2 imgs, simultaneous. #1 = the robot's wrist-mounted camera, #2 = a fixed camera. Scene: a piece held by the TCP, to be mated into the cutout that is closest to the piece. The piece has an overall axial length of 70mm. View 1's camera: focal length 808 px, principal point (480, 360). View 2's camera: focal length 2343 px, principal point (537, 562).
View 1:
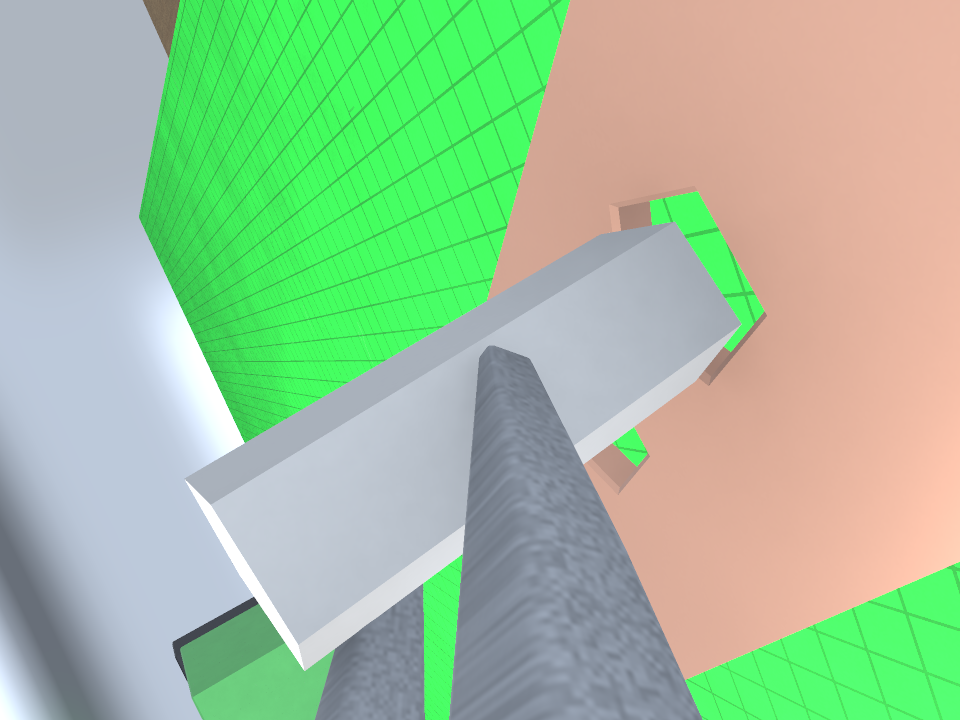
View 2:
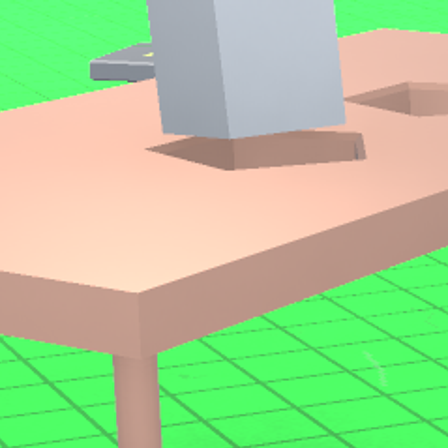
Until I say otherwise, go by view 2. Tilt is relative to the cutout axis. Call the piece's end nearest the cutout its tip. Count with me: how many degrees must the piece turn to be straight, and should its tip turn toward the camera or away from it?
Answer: 4 degrees, away from the camera.

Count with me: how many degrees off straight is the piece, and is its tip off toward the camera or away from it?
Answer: 4 degrees, toward the camera.

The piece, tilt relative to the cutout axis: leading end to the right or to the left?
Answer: right

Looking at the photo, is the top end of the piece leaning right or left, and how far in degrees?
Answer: Left, 4°

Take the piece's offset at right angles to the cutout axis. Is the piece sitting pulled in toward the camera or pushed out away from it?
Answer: Pushed out away from the camera, 1.3 mm.

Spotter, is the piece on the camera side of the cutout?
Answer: No

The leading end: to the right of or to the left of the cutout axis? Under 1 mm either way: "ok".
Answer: ok

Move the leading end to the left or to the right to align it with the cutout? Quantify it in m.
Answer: right, 0.0002 m

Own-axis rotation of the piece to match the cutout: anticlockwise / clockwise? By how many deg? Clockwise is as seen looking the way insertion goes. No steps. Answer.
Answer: 0°
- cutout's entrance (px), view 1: (676, 283)
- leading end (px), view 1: (663, 298)
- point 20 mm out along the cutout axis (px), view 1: (572, 335)
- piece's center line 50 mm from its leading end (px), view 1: (390, 479)
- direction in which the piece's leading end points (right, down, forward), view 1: [0.77, -0.48, 0.41]
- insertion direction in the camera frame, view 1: [0.83, -0.41, 0.38]
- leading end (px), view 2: (263, 124)
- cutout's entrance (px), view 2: (266, 147)
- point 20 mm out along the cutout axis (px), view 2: (260, 3)
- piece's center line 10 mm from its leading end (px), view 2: (255, 52)
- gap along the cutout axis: 0.0030 m
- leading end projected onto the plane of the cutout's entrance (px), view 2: (264, 145)
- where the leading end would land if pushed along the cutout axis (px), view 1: (677, 291)

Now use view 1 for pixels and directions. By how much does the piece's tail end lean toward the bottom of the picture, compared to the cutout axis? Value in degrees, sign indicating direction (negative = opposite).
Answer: 5

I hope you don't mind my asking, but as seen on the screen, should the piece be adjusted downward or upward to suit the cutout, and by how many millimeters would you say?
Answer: Upward, 1.2 mm

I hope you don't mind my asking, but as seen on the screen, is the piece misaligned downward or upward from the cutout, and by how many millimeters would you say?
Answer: Downward, 1.2 mm
